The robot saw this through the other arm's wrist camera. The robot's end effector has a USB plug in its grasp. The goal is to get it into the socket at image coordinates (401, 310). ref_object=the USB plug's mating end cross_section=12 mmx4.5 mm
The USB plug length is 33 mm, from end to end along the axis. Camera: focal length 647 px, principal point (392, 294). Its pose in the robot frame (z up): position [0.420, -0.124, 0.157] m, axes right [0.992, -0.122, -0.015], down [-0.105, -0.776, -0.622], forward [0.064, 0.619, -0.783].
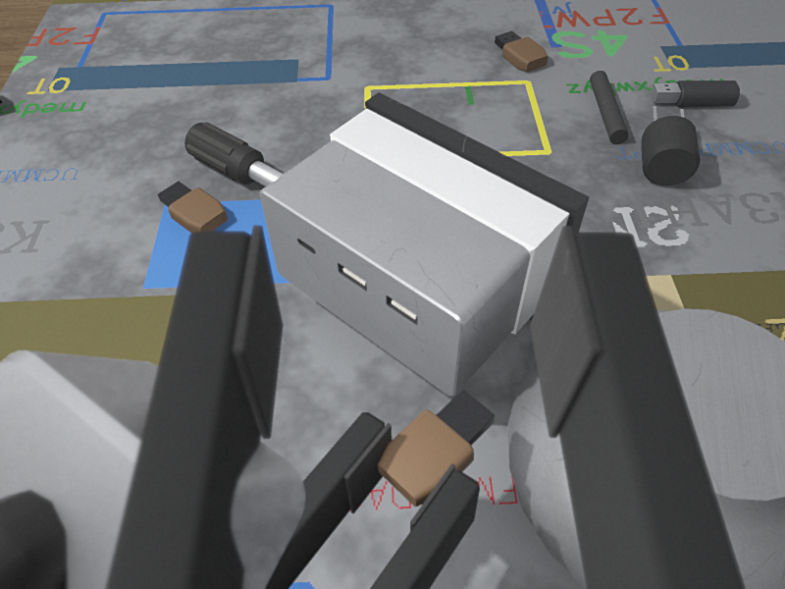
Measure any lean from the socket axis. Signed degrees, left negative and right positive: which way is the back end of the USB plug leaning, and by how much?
-4°
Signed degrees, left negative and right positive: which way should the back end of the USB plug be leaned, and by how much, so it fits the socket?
+4°
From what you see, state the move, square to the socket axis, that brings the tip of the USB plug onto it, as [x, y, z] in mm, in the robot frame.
[-24.5, 27.0, 4.1]
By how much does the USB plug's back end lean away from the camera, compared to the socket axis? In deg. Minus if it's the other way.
+3
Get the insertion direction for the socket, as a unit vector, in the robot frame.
[0.74, 0.67, 0.00]
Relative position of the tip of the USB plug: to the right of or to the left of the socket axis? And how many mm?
35.6 mm right
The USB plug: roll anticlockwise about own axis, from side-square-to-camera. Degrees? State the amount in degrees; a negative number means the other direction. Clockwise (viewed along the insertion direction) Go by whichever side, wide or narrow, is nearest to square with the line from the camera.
+18
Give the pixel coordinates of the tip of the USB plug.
(478, 405)
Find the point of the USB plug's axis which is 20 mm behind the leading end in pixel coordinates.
(429, 453)
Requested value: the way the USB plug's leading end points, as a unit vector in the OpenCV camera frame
[0.71, -0.58, 0.40]
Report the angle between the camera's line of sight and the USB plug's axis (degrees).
67
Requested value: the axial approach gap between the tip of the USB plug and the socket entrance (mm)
9.5
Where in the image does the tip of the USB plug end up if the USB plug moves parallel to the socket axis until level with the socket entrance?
(497, 383)
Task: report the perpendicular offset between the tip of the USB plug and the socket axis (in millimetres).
36.7
